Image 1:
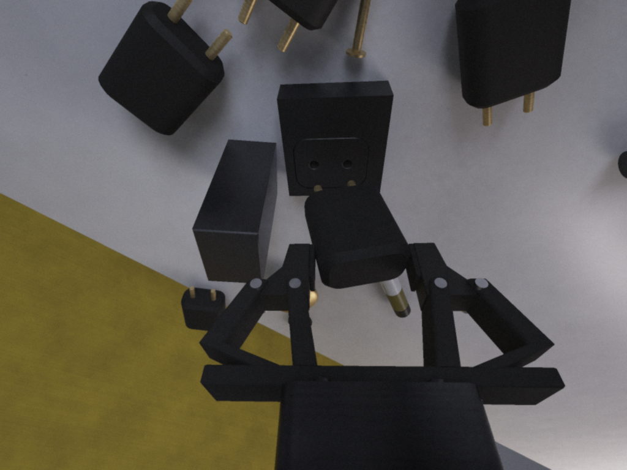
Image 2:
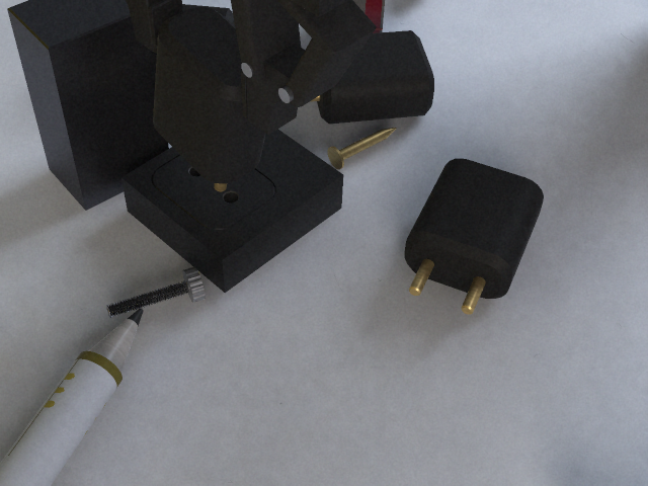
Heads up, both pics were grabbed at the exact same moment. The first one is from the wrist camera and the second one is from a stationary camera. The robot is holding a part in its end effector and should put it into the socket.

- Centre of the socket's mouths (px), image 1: (330, 164)
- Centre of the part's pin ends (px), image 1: (334, 185)
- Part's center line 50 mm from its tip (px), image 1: (359, 251)
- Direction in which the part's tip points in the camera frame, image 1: [-0.18, -0.70, 0.69]
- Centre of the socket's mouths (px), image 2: (213, 183)
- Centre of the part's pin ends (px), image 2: (202, 170)
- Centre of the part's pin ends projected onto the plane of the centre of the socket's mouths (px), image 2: (204, 193)
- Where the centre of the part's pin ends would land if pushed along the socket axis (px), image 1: (333, 172)
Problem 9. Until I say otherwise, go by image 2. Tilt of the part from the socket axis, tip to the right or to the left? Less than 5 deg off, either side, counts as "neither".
Left
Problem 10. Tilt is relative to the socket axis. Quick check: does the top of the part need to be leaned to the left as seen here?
Yes.
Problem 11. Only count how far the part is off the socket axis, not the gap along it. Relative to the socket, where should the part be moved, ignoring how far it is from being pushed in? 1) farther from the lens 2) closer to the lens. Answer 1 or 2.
1
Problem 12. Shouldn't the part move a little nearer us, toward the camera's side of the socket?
No
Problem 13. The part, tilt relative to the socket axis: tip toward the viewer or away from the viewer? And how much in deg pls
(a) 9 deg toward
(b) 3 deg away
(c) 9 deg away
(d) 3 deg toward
c
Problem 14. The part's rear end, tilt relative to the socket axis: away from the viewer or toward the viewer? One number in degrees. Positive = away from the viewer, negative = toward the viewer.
-9
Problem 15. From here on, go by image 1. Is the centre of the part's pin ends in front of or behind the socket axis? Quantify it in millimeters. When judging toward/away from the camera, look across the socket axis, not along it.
Behind, 5.7 mm
